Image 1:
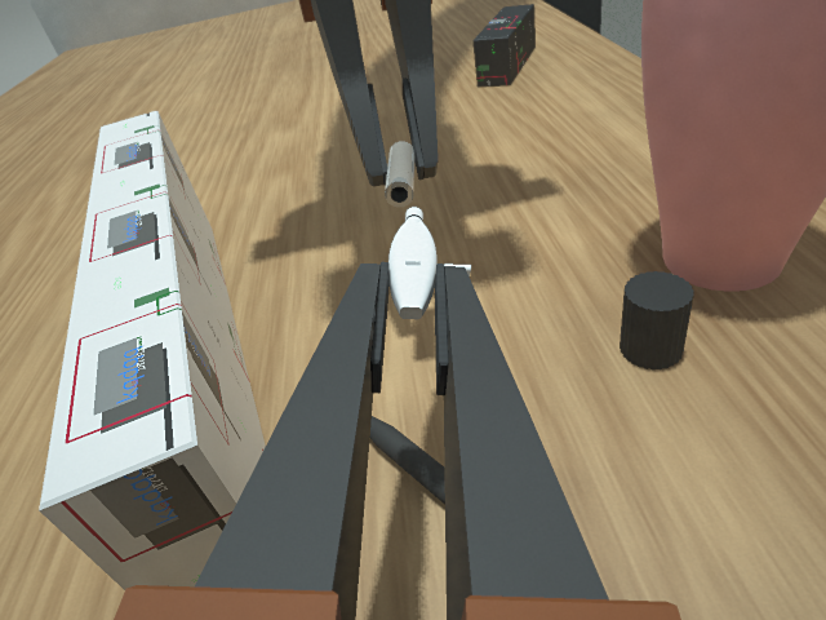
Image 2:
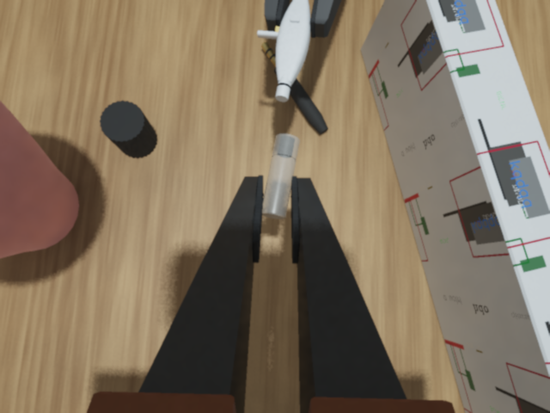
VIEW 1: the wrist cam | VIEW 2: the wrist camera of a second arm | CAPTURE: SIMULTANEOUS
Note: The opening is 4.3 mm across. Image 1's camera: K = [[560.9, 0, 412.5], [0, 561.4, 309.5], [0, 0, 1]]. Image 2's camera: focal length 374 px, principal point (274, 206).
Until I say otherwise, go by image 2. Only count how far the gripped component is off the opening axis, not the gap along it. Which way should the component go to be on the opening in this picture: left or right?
right
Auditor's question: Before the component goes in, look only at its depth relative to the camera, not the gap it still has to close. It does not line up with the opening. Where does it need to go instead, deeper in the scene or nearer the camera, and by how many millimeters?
Deeper in the scene, 0.8 mm
